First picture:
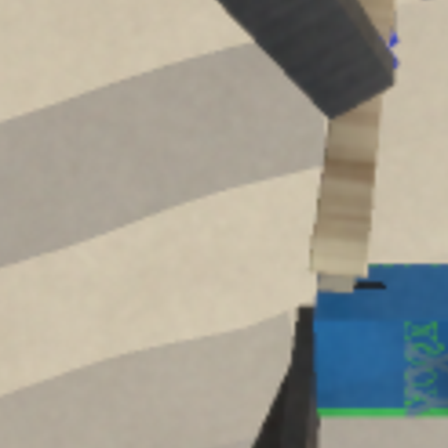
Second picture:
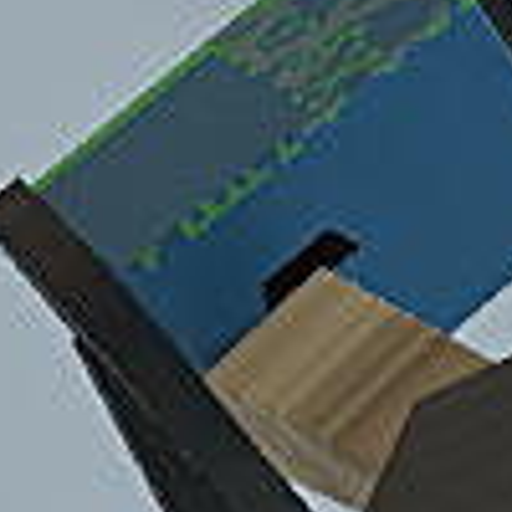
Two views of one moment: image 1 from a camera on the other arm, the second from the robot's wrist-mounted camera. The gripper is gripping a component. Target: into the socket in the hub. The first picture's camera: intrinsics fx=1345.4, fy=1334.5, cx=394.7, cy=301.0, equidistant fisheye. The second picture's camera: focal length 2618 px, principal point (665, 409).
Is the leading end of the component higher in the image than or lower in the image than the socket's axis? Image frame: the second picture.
Lower

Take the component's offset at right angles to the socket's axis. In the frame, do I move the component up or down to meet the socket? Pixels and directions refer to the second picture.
up

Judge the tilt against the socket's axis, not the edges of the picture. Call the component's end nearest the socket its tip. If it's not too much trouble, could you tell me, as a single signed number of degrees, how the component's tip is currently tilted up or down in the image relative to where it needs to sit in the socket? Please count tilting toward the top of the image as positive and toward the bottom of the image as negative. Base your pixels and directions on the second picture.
-3°

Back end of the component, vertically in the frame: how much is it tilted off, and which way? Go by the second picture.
3°, up

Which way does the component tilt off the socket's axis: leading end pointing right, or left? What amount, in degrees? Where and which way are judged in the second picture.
Left, 6°

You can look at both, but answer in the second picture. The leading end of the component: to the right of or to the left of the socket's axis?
Left

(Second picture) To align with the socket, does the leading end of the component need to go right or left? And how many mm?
Right, 2.6 mm

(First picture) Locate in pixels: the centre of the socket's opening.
(366, 285)

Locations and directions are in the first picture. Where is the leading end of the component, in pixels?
(335, 289)

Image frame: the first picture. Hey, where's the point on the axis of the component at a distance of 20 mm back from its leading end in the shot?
(350, 157)

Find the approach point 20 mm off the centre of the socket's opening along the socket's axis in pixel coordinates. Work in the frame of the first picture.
(364, 152)

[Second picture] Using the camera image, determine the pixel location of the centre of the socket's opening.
(305, 270)

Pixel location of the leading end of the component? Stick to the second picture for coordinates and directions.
(258, 350)

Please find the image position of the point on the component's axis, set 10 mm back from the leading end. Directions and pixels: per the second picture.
(360, 402)

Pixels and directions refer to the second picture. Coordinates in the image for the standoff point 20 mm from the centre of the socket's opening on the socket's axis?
(484, 401)

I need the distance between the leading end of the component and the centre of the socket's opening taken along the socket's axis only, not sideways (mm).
0.4 mm

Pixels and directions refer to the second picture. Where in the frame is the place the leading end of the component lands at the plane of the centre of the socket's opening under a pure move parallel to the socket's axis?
(255, 348)

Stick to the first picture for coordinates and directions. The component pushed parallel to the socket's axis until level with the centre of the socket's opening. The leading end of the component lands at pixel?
(335, 291)
